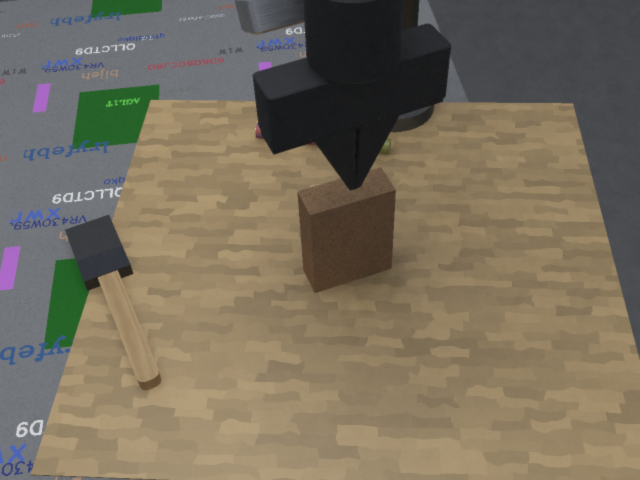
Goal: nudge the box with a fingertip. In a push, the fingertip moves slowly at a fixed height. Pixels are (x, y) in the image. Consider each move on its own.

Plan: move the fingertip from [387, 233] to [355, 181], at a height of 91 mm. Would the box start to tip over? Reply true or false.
true

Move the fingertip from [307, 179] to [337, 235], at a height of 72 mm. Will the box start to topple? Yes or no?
Yes
